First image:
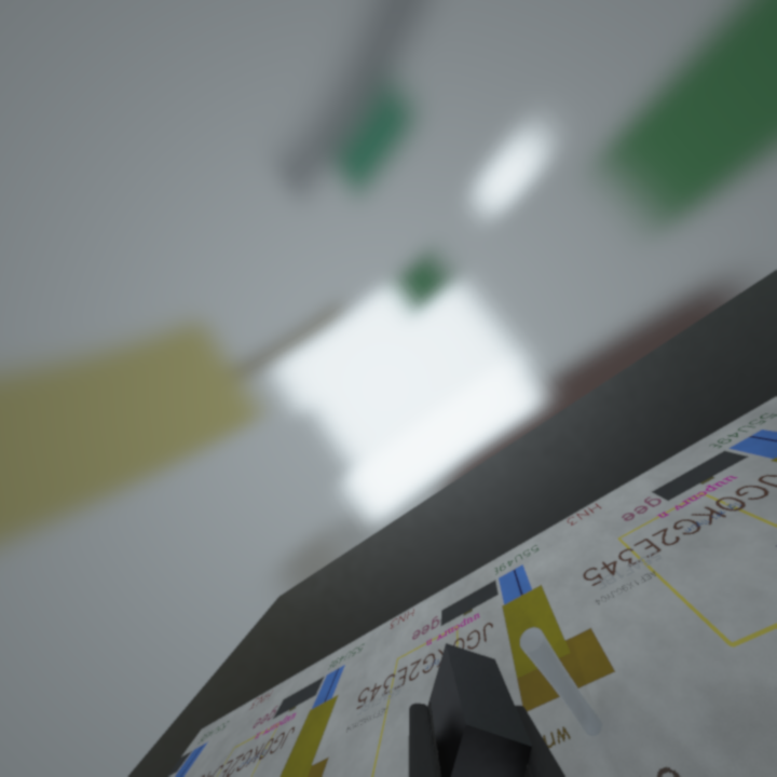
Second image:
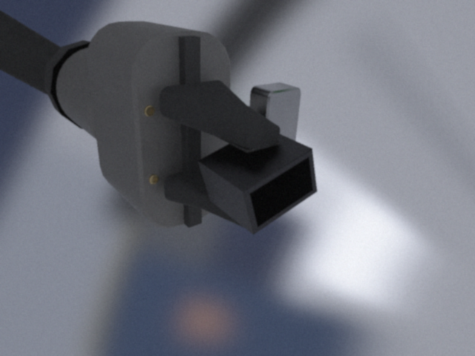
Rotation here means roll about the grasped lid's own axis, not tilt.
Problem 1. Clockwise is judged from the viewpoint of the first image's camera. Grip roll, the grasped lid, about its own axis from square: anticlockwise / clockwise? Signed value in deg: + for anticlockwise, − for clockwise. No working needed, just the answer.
-17
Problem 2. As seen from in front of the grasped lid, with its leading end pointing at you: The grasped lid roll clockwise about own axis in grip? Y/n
no
